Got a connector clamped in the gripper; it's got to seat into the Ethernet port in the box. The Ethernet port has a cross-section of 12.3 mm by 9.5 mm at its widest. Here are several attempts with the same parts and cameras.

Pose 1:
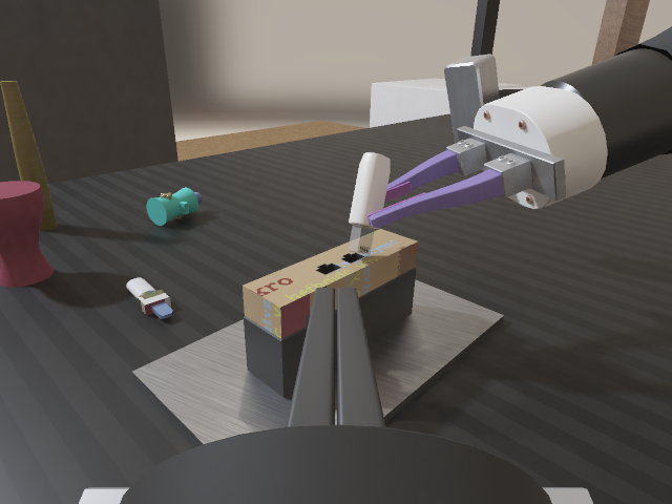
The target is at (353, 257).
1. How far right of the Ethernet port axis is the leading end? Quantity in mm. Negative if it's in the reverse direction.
3
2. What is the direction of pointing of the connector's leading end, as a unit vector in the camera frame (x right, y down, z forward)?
[-0.18, 0.98, -0.02]

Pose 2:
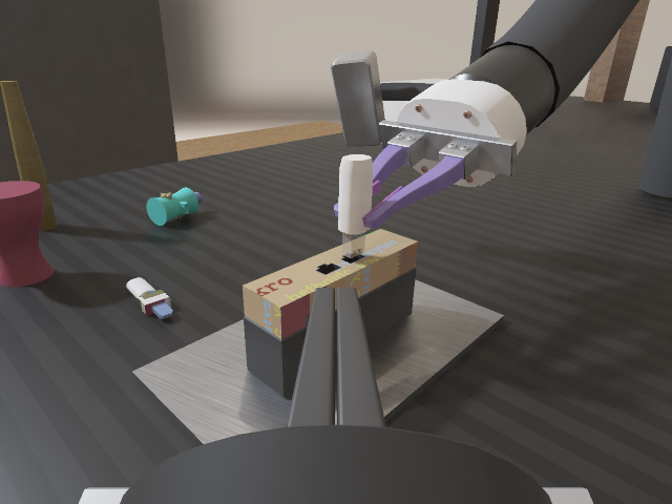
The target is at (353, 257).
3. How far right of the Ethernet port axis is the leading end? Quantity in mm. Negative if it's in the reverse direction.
0
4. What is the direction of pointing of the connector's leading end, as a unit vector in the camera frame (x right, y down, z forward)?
[-0.02, 0.91, 0.41]

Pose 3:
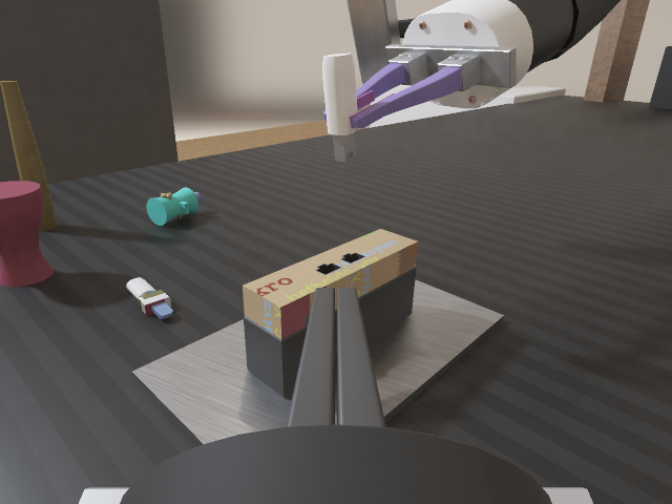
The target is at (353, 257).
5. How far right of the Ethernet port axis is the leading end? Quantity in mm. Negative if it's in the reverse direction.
-6
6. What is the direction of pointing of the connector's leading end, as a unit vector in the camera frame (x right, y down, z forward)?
[0.08, 0.89, 0.45]

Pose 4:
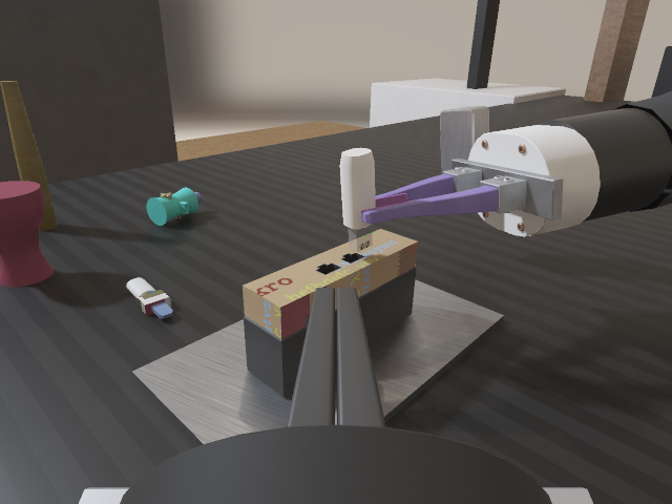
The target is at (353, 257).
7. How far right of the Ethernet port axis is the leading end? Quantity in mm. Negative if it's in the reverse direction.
4
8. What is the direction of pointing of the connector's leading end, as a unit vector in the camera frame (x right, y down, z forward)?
[0.06, 0.88, 0.47]

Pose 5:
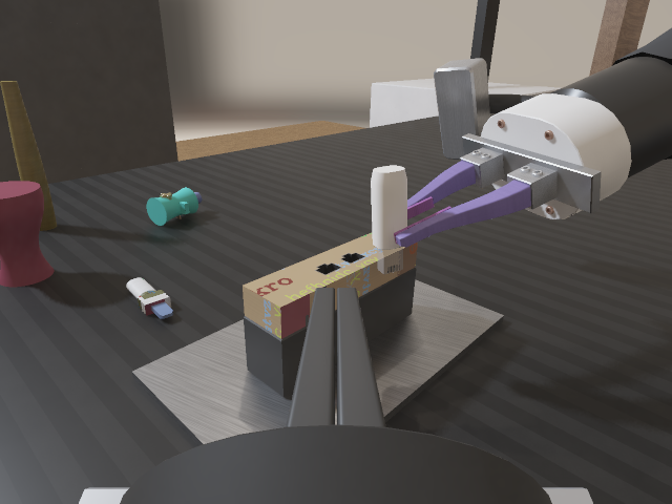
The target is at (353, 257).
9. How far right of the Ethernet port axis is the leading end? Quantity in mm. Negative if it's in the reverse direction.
21
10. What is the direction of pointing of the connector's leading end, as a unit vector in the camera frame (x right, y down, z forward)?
[0.06, 0.92, 0.40]

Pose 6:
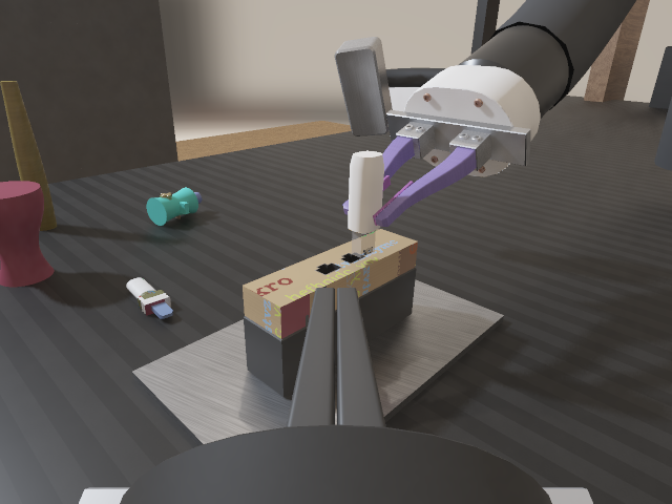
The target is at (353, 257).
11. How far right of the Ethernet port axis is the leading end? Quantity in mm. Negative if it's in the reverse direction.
5
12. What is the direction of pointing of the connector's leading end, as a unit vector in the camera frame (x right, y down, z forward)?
[-0.02, 0.91, 0.41]

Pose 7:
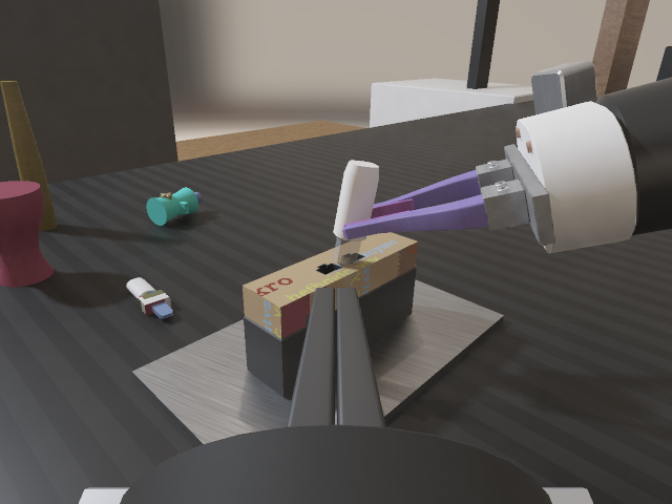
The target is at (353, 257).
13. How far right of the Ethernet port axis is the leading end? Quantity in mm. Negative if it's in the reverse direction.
-5
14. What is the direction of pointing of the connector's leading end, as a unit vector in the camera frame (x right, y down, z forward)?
[-0.17, 0.91, 0.38]

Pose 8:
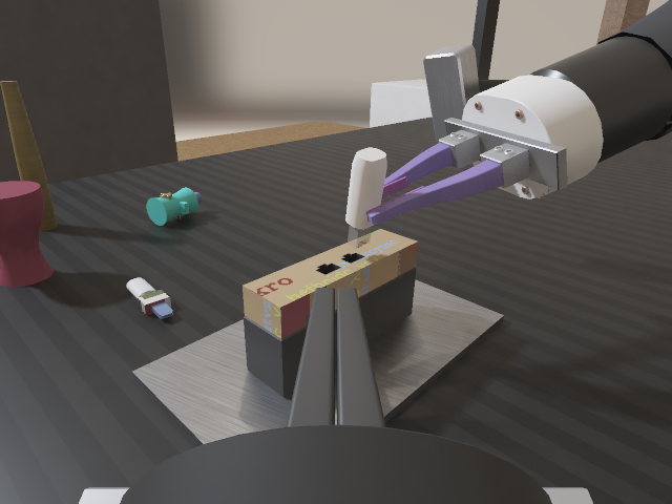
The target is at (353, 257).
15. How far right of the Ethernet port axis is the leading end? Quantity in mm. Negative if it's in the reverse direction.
3
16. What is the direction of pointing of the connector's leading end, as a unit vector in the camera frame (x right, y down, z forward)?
[-0.08, 0.79, 0.61]
